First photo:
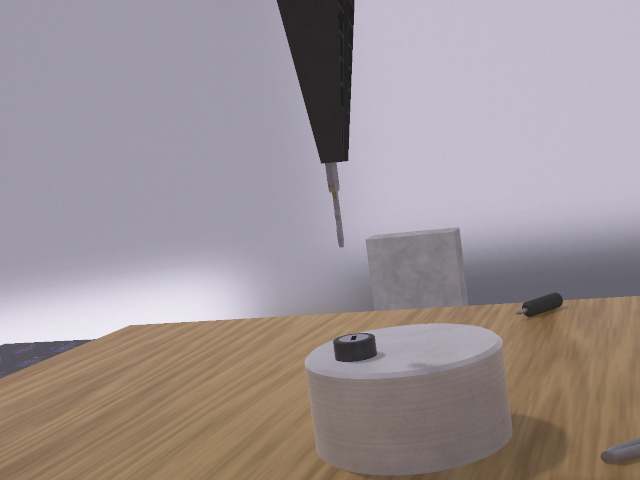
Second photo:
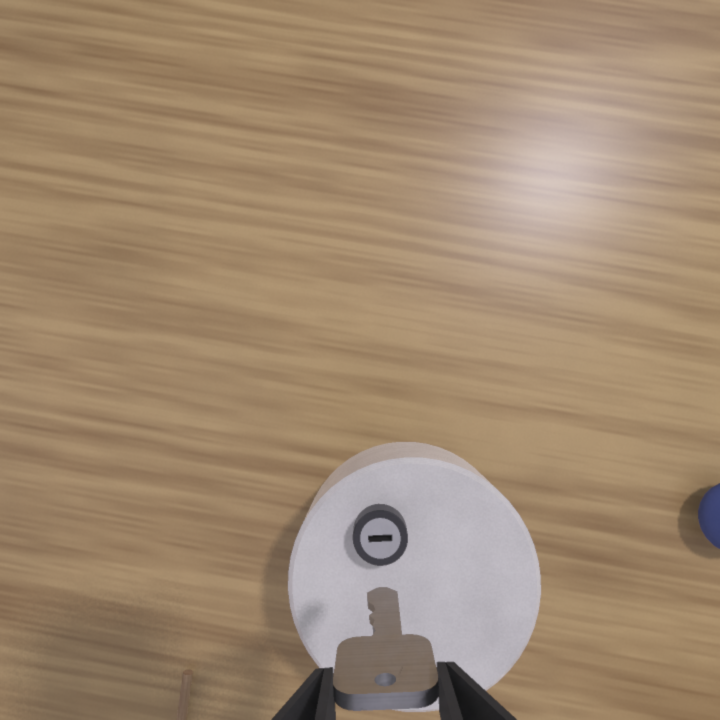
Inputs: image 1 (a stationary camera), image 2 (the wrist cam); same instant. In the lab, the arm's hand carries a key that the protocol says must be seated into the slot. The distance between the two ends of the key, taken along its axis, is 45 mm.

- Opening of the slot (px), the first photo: [353, 338]
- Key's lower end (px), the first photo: [341, 247]
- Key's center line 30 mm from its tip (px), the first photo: [333, 181]
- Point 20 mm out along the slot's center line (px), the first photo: [348, 295]
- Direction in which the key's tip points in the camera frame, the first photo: [0.13, 0.99, 0.10]
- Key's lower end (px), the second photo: [382, 590]
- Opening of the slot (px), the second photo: [380, 538]
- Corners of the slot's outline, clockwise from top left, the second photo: [367, 535], [392, 534], [392, 541], [368, 542]
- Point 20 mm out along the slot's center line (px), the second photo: [381, 559]
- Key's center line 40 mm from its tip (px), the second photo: [385, 684]
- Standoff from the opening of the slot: 42 mm
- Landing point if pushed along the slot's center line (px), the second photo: [380, 538]
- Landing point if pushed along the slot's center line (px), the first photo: [353, 338]
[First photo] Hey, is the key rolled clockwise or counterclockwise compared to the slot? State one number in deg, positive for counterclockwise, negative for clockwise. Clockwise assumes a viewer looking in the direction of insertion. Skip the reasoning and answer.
0.0
